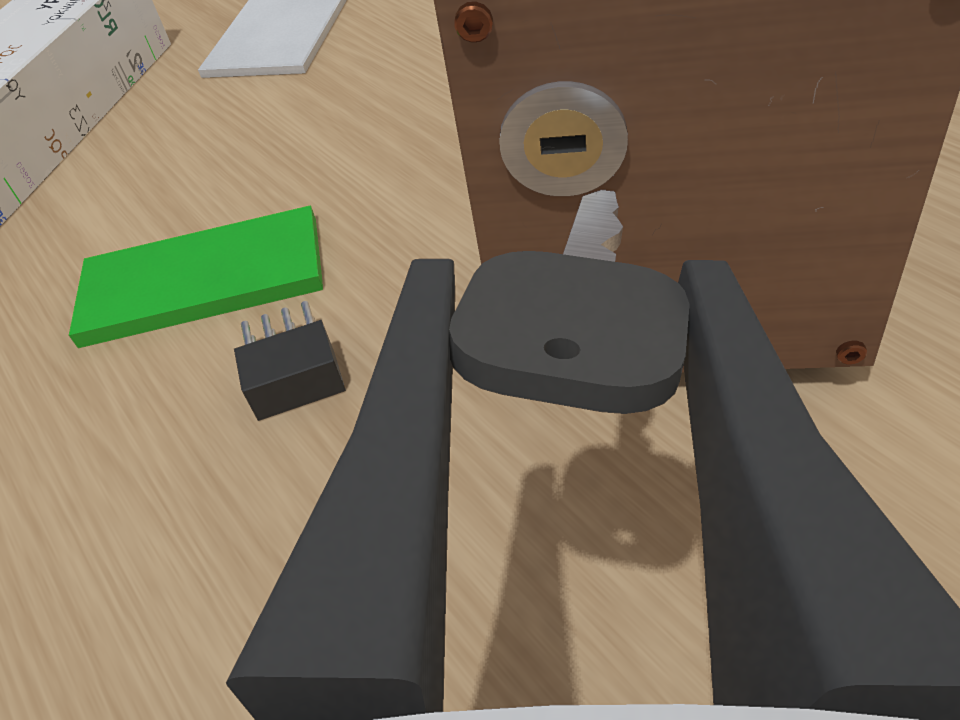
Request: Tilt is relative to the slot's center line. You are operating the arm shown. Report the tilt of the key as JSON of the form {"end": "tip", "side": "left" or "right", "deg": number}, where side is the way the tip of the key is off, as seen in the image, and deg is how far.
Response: {"end": "tip", "side": "right", "deg": 8}
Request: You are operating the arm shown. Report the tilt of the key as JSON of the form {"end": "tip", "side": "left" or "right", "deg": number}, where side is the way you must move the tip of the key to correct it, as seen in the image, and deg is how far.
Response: {"end": "tip", "side": "left", "deg": 8}
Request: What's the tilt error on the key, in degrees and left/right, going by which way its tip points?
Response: 8° right
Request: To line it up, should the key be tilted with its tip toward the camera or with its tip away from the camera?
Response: Tilt it 13° with its tip toward the camera.
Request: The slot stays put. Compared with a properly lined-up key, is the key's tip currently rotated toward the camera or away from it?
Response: The tip is rotated 13° away from the camera.
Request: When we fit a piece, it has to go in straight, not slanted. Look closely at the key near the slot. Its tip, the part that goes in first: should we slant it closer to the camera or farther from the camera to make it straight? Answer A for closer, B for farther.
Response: A
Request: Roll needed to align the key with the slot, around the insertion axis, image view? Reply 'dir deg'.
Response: ccw 8
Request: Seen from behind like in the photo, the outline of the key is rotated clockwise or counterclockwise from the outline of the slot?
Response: clockwise
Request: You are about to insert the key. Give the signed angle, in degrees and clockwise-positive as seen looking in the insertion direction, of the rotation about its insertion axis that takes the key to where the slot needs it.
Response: -8°
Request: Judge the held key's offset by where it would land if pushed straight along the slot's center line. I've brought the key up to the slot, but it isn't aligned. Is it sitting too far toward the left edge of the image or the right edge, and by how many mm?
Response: The right edge, 6.7 mm
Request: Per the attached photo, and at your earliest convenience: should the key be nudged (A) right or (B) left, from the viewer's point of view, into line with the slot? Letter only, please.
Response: B
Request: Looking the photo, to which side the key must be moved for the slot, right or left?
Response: Left
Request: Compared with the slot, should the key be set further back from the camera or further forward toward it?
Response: Further forward
